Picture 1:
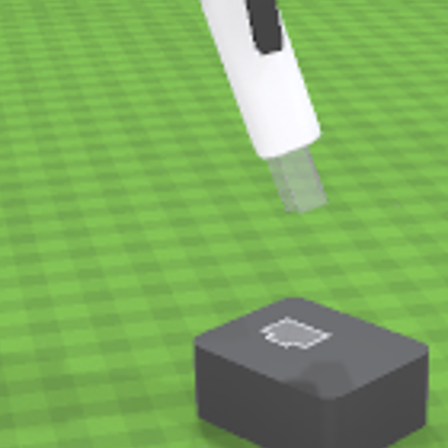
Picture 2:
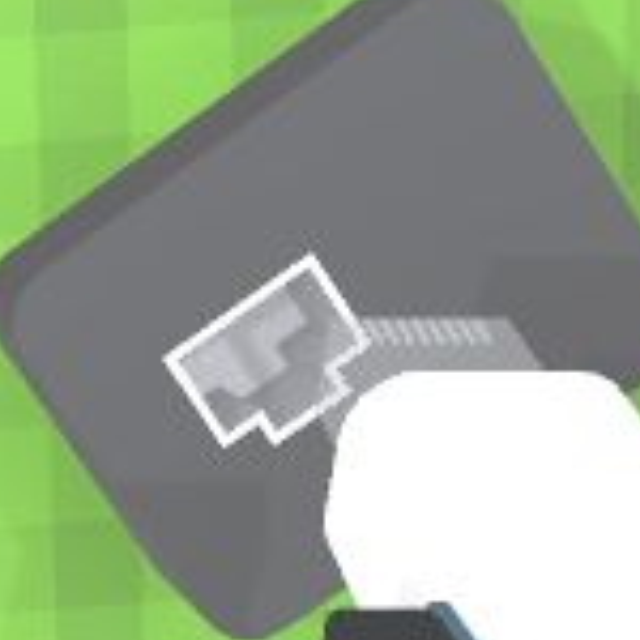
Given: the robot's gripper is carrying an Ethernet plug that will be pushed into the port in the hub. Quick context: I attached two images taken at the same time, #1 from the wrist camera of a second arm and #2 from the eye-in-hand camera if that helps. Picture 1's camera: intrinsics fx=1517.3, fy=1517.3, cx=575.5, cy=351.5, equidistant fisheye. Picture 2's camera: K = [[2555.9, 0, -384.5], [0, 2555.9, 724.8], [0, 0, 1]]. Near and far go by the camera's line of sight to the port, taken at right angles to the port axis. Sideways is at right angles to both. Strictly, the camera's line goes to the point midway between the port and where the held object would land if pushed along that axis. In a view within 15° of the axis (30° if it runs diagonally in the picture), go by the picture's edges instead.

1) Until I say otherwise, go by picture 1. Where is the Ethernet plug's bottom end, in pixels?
(309, 200)
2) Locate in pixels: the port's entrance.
(295, 333)
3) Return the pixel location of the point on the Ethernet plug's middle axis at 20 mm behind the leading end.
(279, 118)
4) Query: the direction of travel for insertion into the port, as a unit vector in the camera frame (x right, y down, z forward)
[-0.07, 0.90, 0.43]
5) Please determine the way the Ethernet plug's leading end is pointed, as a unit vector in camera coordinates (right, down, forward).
[0.24, 0.82, 0.51]
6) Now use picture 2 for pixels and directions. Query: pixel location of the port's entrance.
(267, 351)
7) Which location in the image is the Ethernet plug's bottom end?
(409, 362)
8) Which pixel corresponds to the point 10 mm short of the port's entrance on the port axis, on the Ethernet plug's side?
(300, 366)
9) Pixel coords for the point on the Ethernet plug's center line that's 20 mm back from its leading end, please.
(497, 511)
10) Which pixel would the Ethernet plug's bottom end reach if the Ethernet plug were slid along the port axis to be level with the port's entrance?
(285, 313)
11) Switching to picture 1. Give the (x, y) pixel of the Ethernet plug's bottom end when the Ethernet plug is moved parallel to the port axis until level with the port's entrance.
(309, 334)
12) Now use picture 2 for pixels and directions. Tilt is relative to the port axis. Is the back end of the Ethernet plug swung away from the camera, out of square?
Yes
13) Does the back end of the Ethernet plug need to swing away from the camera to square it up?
No
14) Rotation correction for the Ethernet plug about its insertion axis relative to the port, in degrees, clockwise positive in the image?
-36
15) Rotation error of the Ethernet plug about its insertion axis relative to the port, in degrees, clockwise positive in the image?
+36
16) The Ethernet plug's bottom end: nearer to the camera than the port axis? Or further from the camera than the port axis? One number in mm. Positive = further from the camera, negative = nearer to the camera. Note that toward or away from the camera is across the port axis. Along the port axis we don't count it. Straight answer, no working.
0
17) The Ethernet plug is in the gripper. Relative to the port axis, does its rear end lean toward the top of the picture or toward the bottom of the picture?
Down
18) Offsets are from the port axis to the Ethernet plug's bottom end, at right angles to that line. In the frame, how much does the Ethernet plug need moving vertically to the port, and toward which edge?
3 mm, toward the bottom edge
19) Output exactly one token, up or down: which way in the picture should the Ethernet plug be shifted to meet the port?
down
